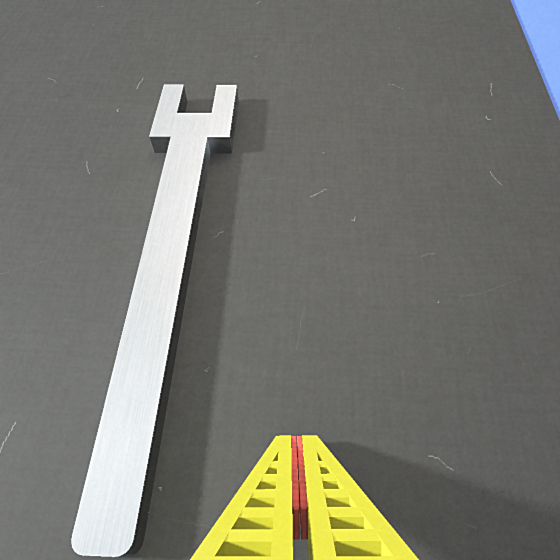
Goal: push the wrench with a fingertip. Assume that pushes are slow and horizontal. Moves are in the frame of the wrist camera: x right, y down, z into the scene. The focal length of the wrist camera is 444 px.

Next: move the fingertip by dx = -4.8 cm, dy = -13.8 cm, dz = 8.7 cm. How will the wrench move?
It slides, and turns counterclockwise by about 10° (seen from above).

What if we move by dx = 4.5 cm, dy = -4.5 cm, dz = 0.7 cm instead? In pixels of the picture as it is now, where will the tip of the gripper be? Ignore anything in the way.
(440, 295)
